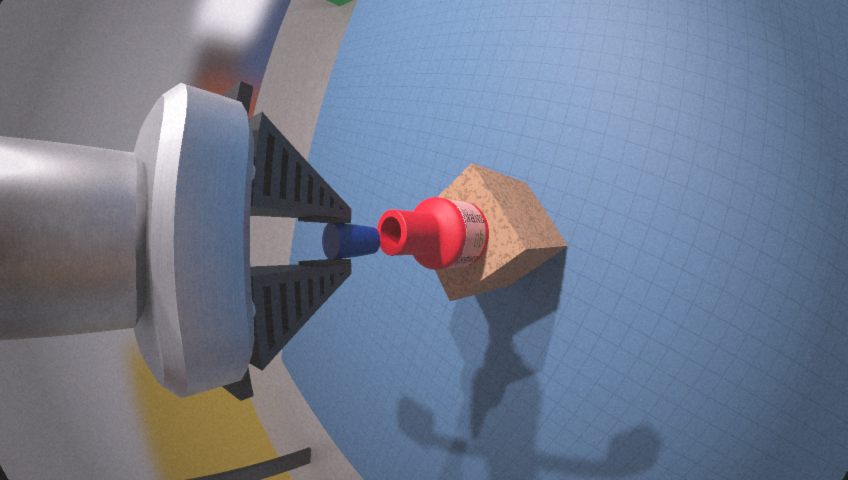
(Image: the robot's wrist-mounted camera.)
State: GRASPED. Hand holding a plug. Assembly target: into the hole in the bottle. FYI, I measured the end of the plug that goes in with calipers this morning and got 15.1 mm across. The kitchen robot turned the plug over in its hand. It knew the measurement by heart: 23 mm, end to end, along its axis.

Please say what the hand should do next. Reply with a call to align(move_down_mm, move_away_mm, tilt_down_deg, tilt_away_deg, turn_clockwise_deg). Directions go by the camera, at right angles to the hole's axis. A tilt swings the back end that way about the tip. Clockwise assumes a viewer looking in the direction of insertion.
align(-3.9, -2.7, -1, 0, 0)
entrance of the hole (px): (390, 232)
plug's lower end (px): (372, 240)
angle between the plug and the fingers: 17°
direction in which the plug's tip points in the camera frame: [0.68, -0.01, 0.73]
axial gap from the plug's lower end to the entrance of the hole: 9 mm
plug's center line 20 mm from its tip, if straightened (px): (335, 240)
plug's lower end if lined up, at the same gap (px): (375, 232)
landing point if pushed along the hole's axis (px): (386, 240)
